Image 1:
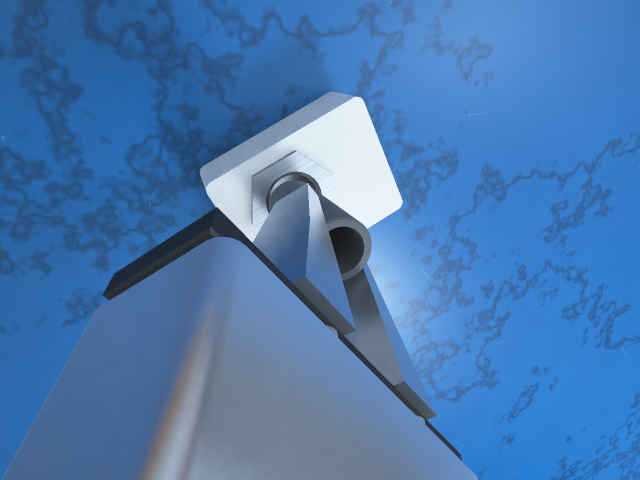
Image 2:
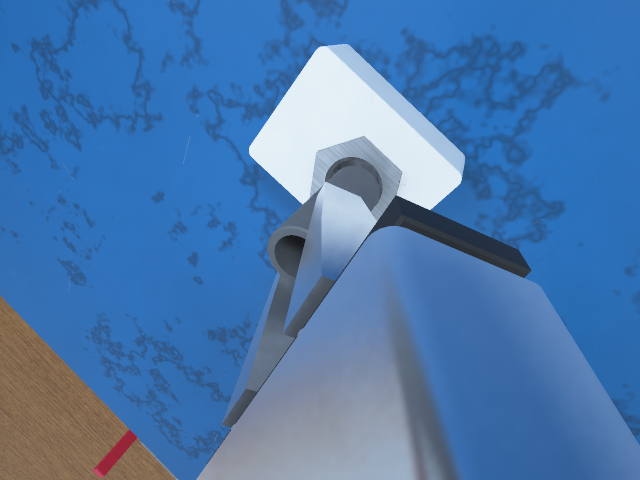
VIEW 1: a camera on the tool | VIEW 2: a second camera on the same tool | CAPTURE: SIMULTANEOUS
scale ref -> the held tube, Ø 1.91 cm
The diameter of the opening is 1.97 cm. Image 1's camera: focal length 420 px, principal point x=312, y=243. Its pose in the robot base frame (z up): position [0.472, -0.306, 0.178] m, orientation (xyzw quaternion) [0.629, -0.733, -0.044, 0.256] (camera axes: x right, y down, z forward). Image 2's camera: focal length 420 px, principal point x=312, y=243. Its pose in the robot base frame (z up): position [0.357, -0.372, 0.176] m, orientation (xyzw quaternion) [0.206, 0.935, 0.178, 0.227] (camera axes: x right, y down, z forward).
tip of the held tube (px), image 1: x=293, y=204
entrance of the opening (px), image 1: x=294, y=200
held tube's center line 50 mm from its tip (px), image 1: x=339, y=249
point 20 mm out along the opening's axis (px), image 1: x=311, y=217
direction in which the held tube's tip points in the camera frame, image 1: [-0.29, -0.33, 0.90]
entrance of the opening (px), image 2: x=352, y=186
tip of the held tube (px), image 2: x=354, y=190
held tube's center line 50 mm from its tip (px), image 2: x=298, y=255
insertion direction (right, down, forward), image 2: [0.35, -0.43, 0.83]
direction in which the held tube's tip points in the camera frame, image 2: [0.39, -0.46, 0.79]
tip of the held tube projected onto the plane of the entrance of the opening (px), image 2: x=356, y=188
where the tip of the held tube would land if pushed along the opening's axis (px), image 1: x=291, y=203
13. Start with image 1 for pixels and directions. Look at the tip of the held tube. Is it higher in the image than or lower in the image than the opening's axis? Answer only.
lower
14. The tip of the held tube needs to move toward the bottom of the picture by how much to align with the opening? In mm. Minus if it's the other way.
-1.0
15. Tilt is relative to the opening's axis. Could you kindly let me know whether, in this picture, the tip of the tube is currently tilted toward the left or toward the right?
The tip is tilted toward the right.
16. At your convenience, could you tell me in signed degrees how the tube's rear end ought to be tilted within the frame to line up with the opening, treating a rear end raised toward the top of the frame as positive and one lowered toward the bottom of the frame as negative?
-4°
